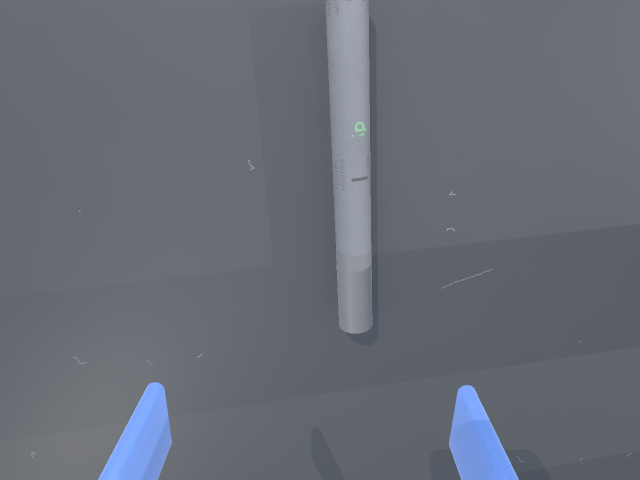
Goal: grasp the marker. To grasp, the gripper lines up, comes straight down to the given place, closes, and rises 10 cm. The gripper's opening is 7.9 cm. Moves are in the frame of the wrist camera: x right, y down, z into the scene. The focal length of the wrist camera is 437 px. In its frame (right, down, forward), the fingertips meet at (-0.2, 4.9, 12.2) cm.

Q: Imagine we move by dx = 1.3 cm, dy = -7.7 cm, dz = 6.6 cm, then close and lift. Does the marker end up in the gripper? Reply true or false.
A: true

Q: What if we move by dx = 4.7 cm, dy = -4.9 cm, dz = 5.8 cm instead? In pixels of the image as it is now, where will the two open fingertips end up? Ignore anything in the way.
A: (333, 237) and (523, 240)

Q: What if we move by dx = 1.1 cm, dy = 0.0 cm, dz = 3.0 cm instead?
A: (229, 379) and (456, 381)
